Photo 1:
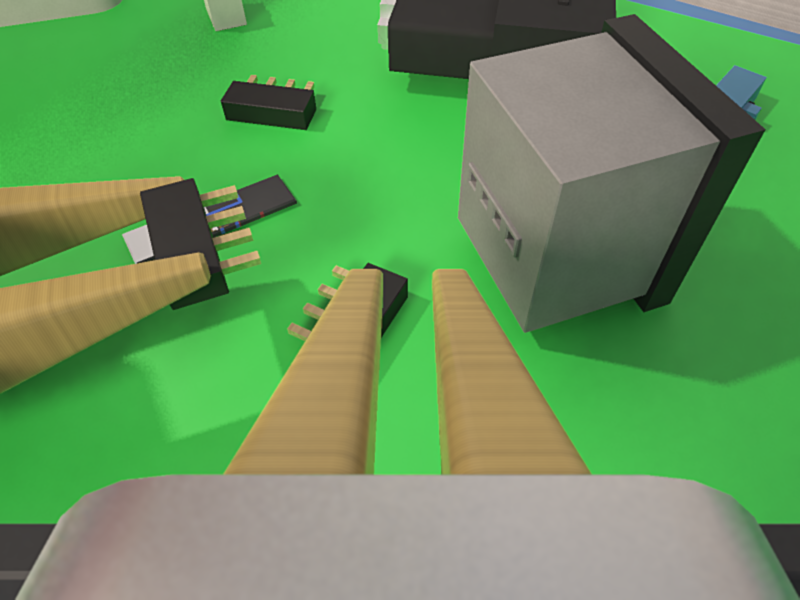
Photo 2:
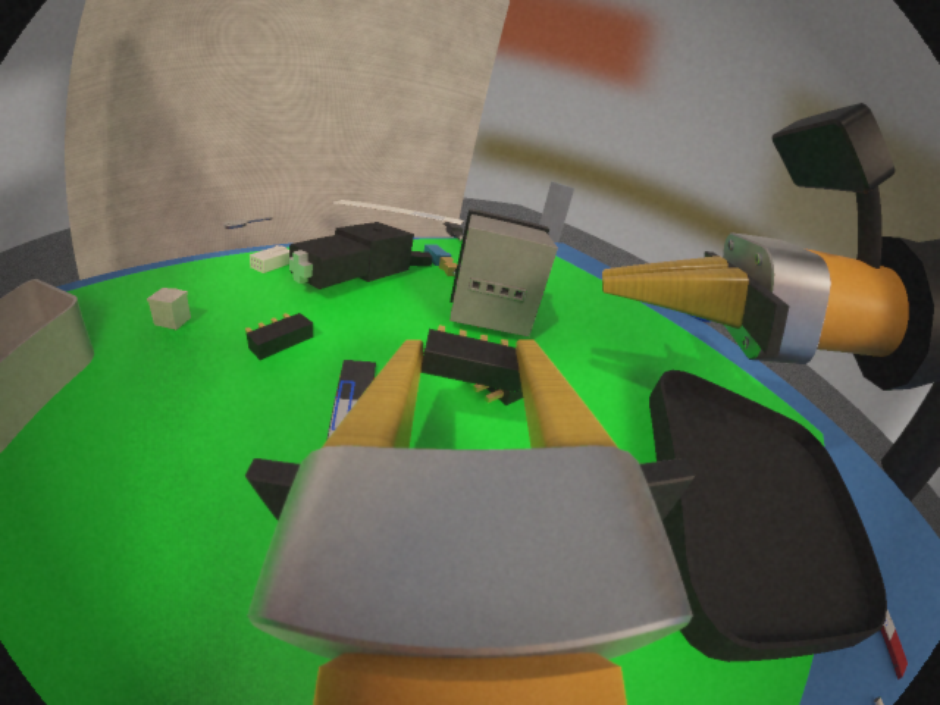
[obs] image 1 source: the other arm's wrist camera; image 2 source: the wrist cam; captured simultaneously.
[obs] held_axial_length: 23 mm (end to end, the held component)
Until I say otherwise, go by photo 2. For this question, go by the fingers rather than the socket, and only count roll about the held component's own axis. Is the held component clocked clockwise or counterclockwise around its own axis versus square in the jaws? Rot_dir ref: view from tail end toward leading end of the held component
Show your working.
Across its leading end, its midline runs from (438, 327) to (506, 343)
Square in the fingers, that would run from (437, 335) to (508, 335)
So it's rolled about 14° clockwise
So: clockwise
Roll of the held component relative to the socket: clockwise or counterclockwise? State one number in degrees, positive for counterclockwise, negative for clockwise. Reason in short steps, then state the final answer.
Across its leading end, its midline runs from (438, 327) to (506, 343)
Matched to the socket, that would run from (438, 329) to (507, 341)
So it's rolled about 3° clockwise
So: -3
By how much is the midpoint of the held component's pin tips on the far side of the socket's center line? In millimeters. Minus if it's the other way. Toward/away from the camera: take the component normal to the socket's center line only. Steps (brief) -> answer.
Photo 2: leading end at (472, 335), socket at (497, 290)
Photo 1: leading end at (247, 223), socket at (490, 208)
Let g be the gap along the axis, d the offset away from photo 2's camera, and s the offset to the right in photo 2
s ≈ -11.3 mm
In photo 2 it looks 15.9 mm out along the axis: 0.38 g + 0.92 d + 0.07 s = 15.9
In photo 1 it looks 60.5 mm out along the axis: 0.93 g + 0.2 d - 0.3 s = 60.5
Solving: g = 63.1 mm, d = -7.9 mm
So: -7.9
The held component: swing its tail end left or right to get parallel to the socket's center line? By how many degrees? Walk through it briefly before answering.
Leading end at (472, 335)
20 mm back along its center line: (473, 366)
If it were straight, that would be at (471, 366)
The difference has a component of 2.1 px right
At about 3.09 px/mm, that's 2.1 / 3.09 = 0.7 mm
Its tail end leans asin(0.7 / 20) = 2° that way, so its leading end points left
So: left, 2 degrees
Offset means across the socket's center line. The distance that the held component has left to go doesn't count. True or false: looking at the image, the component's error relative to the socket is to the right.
False
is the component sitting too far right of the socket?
no
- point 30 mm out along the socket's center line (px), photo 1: (385, 237)
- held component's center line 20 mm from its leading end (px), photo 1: (168, 245)
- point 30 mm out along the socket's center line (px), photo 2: (499, 314)
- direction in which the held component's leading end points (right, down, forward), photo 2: [0.00, -0.55, 0.84]
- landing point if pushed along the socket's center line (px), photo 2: (476, 277)
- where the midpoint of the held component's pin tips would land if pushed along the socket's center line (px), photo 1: (472, 165)
